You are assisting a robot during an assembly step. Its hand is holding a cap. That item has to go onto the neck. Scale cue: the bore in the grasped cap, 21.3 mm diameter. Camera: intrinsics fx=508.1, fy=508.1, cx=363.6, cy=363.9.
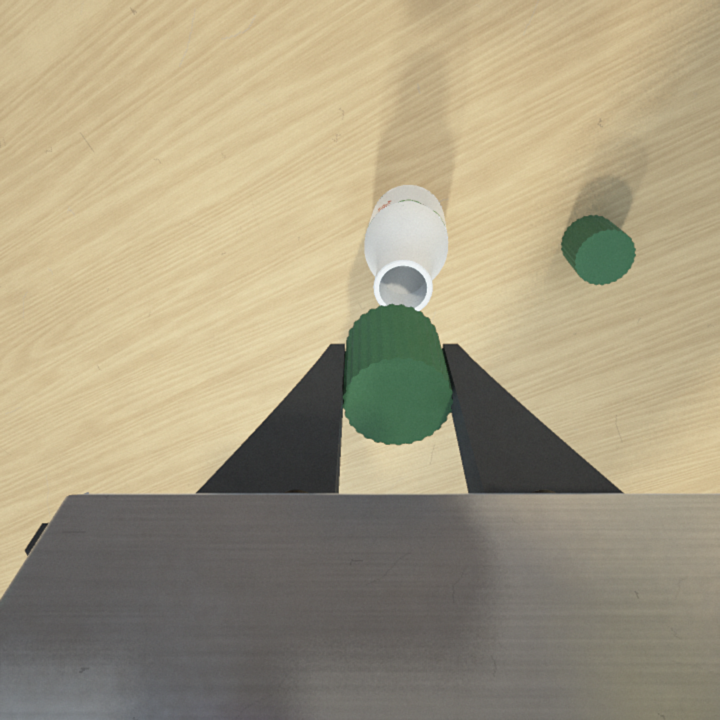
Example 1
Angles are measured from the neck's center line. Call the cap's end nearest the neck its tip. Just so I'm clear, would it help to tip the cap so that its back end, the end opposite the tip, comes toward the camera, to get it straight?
Yes
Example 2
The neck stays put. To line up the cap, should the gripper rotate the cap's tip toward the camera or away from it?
Rotate the tip 3° away from the camera.
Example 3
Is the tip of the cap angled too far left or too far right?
Too far left
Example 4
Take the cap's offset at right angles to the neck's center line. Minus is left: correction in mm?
1.7 mm
